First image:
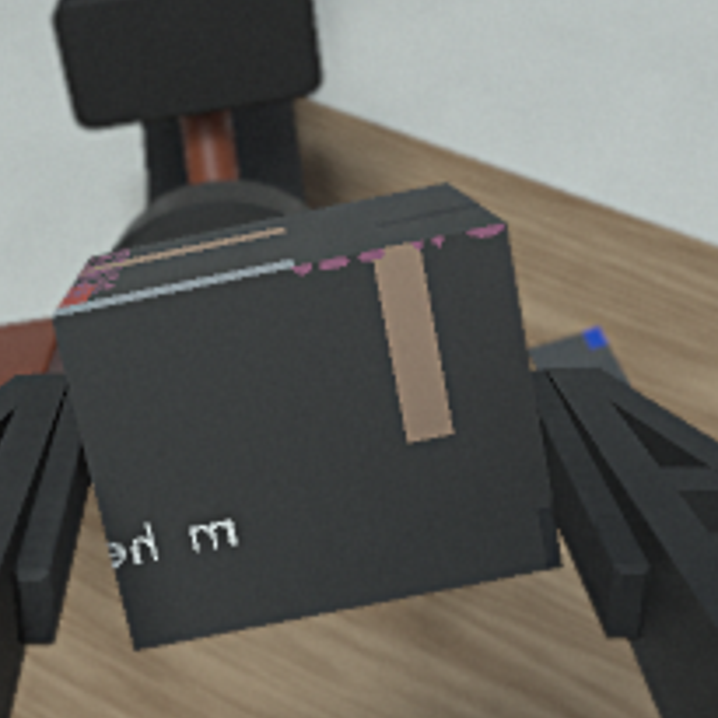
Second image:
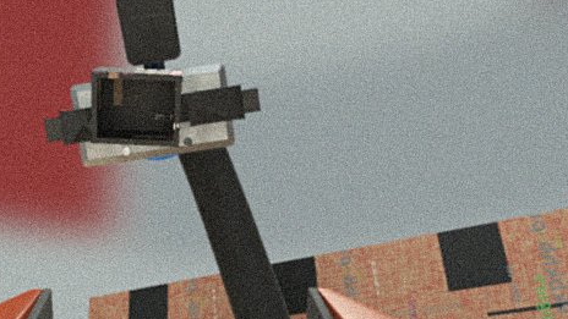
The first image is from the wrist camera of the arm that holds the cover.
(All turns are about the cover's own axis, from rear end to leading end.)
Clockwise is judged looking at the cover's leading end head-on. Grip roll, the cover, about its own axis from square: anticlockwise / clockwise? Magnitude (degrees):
11° clockwise
